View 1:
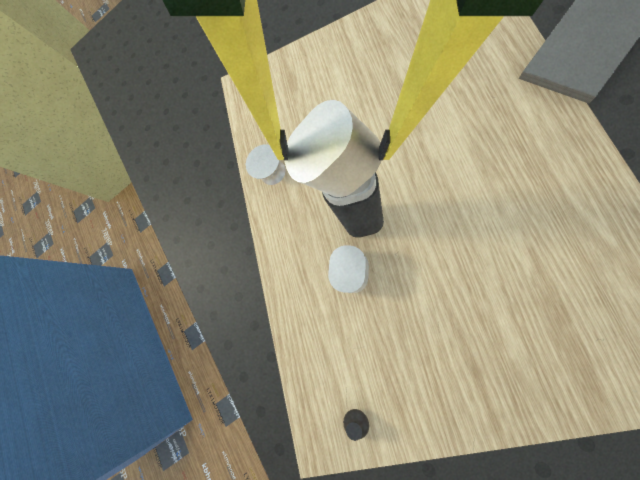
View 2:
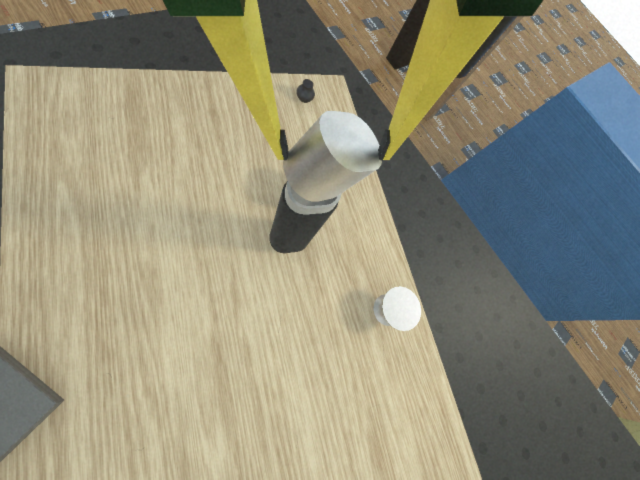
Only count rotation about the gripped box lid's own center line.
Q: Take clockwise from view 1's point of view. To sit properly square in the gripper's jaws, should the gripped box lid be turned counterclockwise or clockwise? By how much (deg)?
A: 30° clockwise

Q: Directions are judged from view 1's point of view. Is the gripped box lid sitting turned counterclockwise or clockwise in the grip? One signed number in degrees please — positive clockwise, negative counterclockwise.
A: -30

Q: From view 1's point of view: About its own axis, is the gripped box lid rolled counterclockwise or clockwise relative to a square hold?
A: counterclockwise

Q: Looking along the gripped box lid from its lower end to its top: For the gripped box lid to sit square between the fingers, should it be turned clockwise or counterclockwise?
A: counterclockwise
